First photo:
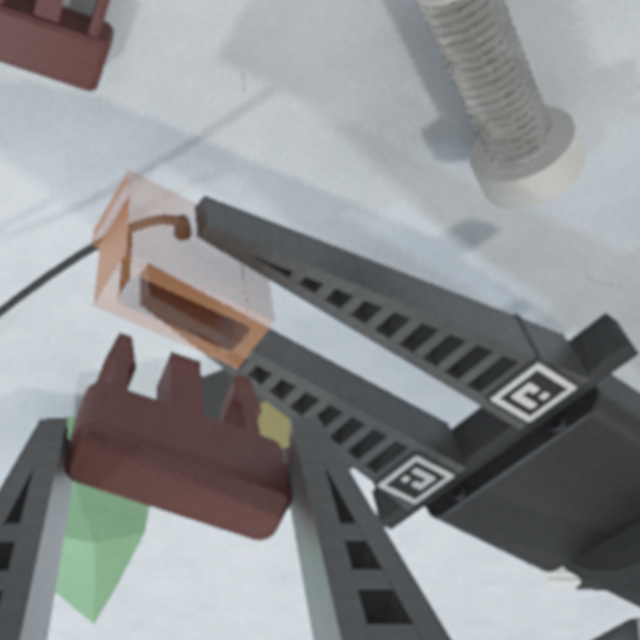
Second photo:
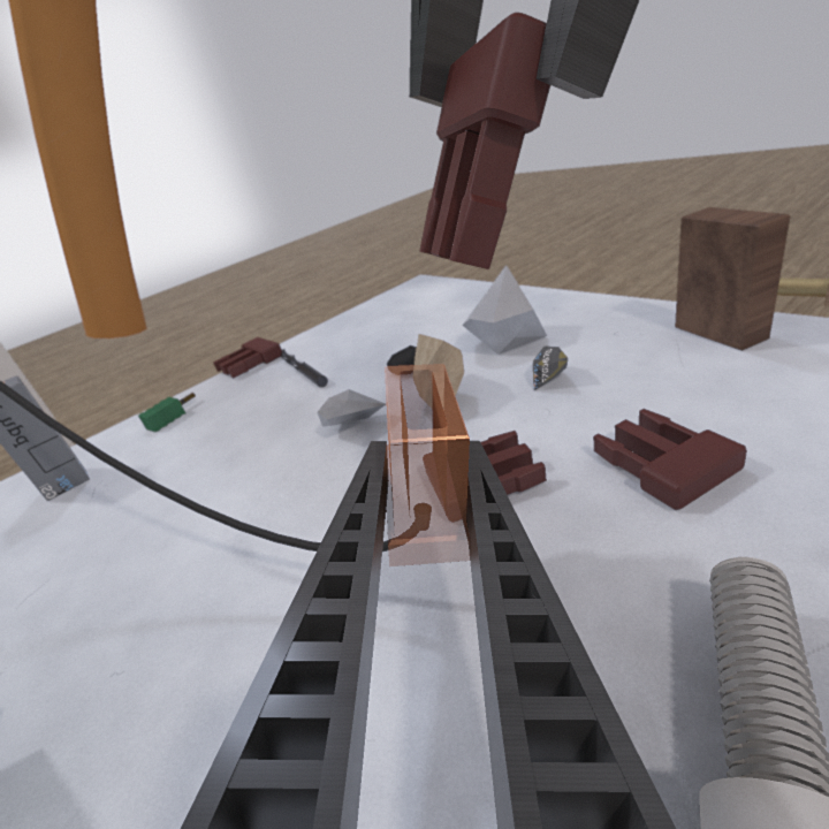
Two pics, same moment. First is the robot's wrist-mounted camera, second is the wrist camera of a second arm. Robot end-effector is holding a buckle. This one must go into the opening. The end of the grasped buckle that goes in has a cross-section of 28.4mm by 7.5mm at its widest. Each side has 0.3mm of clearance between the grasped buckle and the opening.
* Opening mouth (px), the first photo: [184, 314]
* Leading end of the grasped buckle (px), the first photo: [178, 372]
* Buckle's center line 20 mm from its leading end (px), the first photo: [178, 425]
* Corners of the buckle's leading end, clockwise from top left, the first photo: [118, 331], [251, 377], [235, 411], [105, 366]
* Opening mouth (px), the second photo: [421, 396]
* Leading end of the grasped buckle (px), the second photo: [450, 259]
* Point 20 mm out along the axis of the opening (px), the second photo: [420, 309]
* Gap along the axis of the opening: 28 mm
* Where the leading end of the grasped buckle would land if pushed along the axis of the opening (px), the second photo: [448, 383]
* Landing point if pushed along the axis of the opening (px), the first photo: [177, 280]
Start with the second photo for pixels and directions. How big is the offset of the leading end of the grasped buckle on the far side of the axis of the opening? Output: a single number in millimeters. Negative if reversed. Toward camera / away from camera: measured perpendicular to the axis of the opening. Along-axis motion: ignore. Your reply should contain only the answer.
7
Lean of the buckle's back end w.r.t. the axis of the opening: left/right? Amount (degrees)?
Right, 13 degrees
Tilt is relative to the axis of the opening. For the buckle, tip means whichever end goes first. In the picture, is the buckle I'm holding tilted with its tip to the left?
Yes
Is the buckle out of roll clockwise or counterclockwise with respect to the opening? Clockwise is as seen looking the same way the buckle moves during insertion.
Counterclockwise
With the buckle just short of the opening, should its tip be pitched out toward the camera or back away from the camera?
Back away from the camera
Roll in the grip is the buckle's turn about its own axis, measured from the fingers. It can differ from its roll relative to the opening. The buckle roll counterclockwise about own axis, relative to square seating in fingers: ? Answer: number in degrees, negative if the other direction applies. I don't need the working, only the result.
-21
